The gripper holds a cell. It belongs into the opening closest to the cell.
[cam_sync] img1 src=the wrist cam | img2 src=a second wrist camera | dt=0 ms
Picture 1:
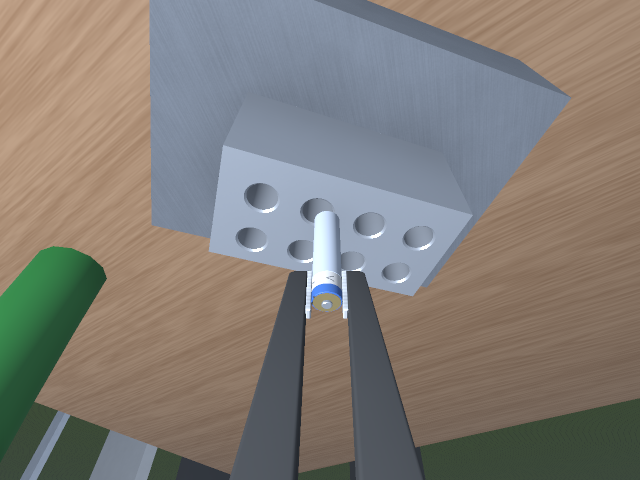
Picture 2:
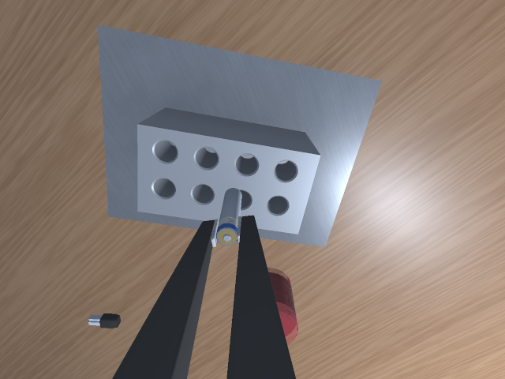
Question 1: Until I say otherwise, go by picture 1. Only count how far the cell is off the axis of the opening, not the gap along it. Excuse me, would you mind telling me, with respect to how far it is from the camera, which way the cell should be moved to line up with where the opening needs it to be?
Nearer the camera
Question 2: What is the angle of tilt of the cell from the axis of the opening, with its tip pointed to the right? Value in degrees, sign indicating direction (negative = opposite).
0
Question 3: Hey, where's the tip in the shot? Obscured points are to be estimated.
(326, 220)
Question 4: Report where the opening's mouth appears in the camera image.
(317, 212)
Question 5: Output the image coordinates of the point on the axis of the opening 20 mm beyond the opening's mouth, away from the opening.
(316, 244)
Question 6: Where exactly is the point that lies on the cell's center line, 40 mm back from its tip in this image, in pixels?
(326, 293)
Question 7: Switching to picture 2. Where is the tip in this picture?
(233, 195)
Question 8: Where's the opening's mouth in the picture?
(240, 200)
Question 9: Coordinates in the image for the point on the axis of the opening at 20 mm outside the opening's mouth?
(239, 216)
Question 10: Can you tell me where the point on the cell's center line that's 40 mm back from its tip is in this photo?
(227, 232)
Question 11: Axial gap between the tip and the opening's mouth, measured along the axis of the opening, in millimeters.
0.2 mm
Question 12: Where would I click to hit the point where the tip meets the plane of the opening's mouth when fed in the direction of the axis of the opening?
(233, 195)
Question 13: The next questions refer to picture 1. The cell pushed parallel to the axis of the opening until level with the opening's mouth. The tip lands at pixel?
(326, 220)
